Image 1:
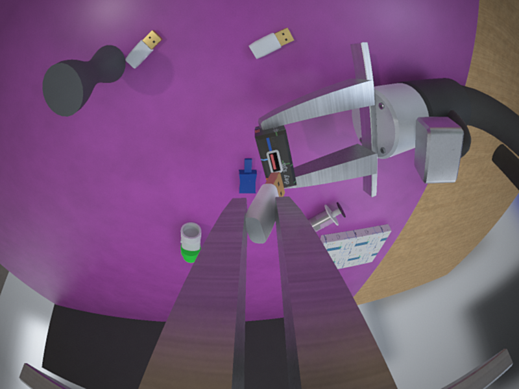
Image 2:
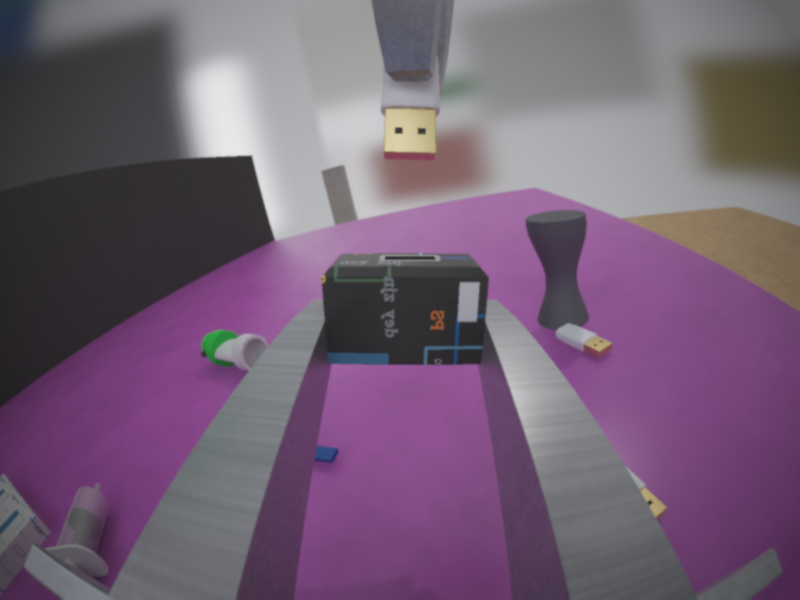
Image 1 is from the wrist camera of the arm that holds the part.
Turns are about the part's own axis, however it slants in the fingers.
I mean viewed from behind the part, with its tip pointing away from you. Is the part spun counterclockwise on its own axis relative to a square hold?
Yes
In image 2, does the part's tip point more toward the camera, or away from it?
Toward
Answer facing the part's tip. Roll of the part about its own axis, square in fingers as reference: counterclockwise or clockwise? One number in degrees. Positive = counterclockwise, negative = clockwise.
-14.0
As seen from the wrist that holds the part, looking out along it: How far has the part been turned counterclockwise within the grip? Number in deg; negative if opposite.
14.0
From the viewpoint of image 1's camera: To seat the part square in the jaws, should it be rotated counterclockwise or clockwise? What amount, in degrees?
Clockwise, 14.0°
